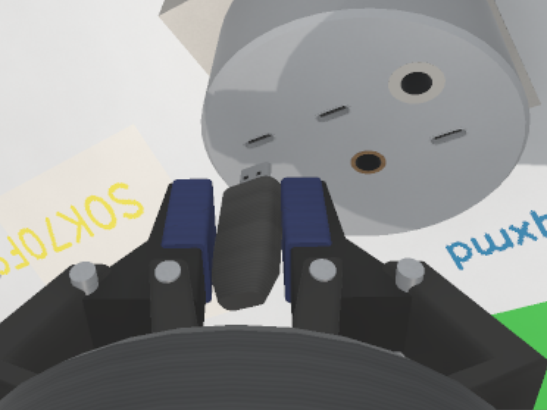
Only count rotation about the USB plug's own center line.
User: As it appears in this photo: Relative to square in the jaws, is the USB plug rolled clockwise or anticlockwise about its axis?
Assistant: Anticlockwise
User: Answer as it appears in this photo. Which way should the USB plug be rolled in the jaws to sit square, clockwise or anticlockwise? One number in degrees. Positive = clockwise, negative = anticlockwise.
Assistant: 31
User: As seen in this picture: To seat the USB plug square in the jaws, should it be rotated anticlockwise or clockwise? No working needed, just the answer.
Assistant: Clockwise
